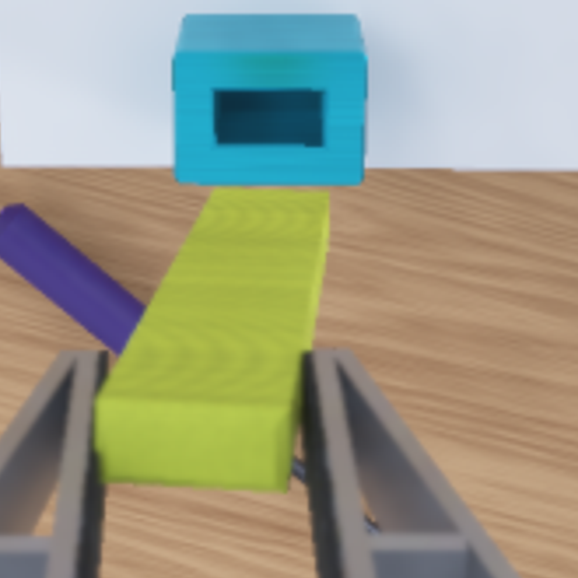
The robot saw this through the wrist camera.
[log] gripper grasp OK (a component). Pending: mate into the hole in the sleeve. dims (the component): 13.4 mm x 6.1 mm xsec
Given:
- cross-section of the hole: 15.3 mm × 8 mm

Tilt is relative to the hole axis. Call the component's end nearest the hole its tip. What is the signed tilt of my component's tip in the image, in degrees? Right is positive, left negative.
4°

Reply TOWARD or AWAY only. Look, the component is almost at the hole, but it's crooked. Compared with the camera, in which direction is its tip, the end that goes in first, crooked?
AWAY

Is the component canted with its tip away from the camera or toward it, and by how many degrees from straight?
Tip away from the camera, 8°

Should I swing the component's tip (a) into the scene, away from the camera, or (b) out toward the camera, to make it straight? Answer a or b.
b

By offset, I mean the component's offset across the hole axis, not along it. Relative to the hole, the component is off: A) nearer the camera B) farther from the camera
B

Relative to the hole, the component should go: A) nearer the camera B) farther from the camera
A

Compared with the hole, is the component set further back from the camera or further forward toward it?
Further back
